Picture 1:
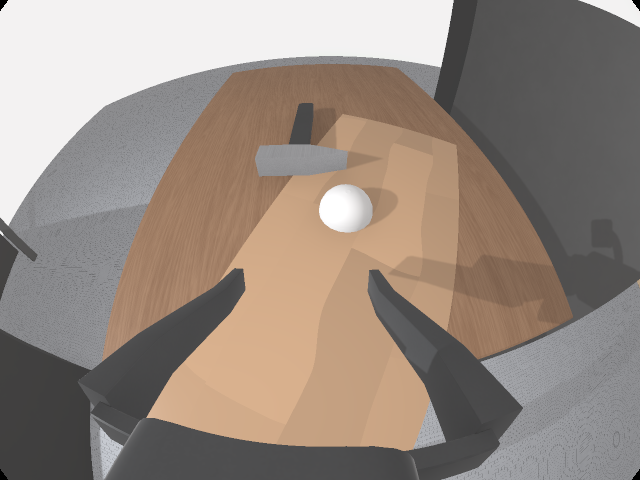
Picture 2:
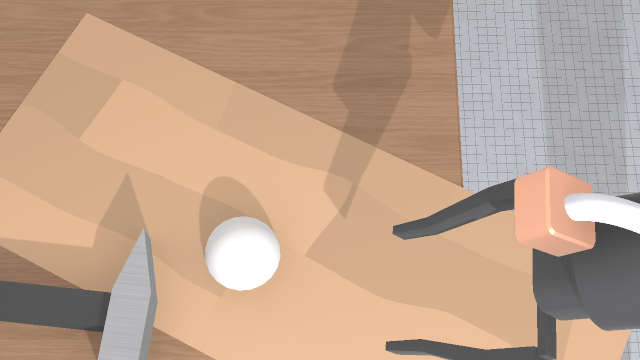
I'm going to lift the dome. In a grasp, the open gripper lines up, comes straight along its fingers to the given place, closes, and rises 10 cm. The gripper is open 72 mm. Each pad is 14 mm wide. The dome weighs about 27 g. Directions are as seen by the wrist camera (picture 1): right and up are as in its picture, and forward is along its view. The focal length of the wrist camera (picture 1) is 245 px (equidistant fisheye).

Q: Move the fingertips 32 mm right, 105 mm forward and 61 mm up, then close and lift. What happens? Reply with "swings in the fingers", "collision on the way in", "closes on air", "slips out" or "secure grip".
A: secure grip

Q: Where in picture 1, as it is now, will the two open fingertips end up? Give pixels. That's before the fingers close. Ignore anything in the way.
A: (308, 202) and (379, 203)

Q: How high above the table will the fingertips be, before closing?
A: 12 mm

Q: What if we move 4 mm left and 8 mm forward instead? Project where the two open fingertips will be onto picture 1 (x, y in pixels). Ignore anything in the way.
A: (241, 277) and (359, 279)

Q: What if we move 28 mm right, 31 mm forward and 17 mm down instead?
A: (296, 297) and (396, 296)

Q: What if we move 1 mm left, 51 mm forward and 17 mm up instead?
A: (262, 247) and (355, 248)
